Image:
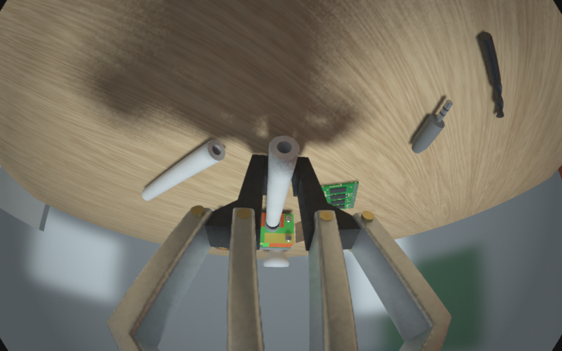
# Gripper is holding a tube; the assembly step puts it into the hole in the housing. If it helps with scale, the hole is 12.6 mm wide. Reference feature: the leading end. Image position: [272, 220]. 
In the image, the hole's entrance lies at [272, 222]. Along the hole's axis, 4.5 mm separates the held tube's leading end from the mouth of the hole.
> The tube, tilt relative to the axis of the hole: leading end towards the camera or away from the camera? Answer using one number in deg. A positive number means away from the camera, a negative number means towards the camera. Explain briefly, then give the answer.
Leading end at [272, 220]
50 mm back along its center line: [275, 202]
If it were straight, that would be at [278, 201]
The difference has a component of 2.0 px towards the camera
At about 1.35 px/mm, that's 2.0 / 1.35 = 1.5 mm
Its rear end leans asin(1.5 / 50) = 2° that way, so its leading end points away from the camera
=> 2

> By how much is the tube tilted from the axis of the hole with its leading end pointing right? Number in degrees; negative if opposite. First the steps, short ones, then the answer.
Leading end at [272, 220]
50 mm back along its center line: [275, 202]
If it were straight, that would be at [278, 201]
The difference has a component of 2.3 px left
At about 1.45 px/mm, that's 2.3 / 1.45 = 1.6 mm
Its rear end leans asin(1.6 / 50) = 2° that way, so its leading end points right
=> 2
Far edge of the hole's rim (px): [274, 216]
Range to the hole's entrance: 19.1 cm
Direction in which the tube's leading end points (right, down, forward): [-0.07, 0.46, 0.89]
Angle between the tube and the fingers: 59 deg
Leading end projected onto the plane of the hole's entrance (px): [272, 221]
